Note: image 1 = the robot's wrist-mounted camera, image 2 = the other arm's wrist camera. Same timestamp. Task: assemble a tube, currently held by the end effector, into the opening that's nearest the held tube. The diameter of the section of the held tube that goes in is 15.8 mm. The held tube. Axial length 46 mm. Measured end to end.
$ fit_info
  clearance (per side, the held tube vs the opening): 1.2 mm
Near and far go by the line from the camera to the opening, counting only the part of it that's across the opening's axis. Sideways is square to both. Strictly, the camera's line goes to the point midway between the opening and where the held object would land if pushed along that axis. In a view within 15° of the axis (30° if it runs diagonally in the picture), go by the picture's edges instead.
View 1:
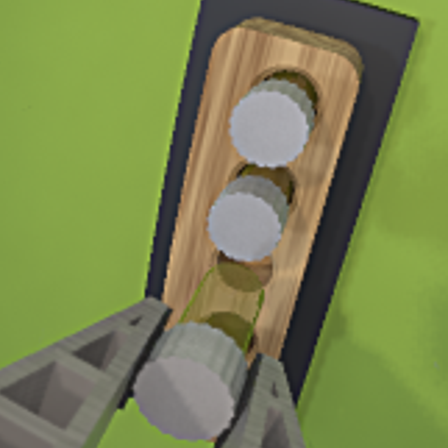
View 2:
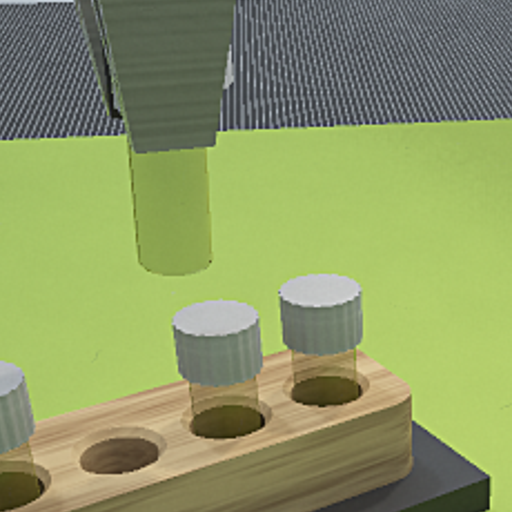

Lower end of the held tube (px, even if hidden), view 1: (233, 290)
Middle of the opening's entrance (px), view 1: (243, 269)
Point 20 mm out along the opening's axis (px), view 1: (228, 302)
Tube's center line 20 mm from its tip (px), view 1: (214, 331)
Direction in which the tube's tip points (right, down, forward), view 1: [0.07, -0.32, 0.94]
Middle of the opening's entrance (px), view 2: (118, 449)
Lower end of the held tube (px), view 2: (175, 263)
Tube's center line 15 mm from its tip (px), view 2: (170, 195)
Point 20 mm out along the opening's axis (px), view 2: (105, 371)
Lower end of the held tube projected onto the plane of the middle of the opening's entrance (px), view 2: (197, 431)
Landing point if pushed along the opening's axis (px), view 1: (264, 220)
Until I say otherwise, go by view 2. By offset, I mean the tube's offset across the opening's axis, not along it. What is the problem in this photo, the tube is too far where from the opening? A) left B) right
B
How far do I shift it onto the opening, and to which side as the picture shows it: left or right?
18.3 mm to the left
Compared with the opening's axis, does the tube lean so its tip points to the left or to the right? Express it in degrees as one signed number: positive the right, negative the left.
-3
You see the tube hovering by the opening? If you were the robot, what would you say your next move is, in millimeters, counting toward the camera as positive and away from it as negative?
+3.7 mm
